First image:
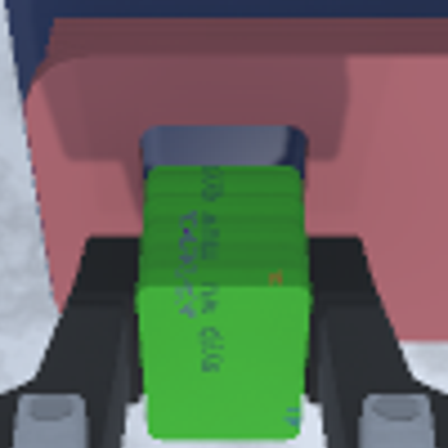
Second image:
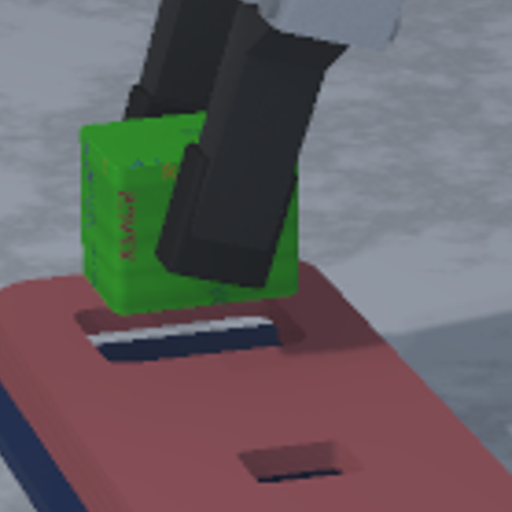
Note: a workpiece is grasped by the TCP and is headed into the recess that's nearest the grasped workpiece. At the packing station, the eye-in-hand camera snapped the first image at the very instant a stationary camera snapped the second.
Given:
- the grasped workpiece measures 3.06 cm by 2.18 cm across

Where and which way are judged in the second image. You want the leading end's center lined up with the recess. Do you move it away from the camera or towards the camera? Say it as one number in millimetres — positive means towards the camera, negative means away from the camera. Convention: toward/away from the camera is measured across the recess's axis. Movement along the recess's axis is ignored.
0.0
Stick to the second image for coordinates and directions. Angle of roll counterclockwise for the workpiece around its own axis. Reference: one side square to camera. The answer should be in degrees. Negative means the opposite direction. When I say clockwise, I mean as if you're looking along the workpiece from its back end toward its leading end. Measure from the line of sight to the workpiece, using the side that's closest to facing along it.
16
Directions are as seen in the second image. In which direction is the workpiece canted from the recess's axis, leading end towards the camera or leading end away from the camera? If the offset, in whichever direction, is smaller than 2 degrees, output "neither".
neither
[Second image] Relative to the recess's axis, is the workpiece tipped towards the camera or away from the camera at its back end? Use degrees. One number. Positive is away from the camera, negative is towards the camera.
0
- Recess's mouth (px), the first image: (223, 215)
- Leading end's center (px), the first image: (224, 247)
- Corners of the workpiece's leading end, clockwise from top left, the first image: (146, 165), (301, 165), (291, 319), (156, 319)
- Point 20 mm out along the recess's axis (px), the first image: (223, 305)
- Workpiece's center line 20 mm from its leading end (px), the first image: (224, 344)
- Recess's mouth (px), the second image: (189, 326)
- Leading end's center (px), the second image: (189, 282)
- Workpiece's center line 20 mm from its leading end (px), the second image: (188, 164)
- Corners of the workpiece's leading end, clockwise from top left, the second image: (79, 269), (259, 249), (301, 294), (115, 316)
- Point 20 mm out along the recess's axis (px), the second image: (188, 209)
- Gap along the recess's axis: 7.6 mm
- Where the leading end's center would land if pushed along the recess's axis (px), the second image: (189, 326)
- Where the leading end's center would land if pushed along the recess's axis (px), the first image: (224, 215)
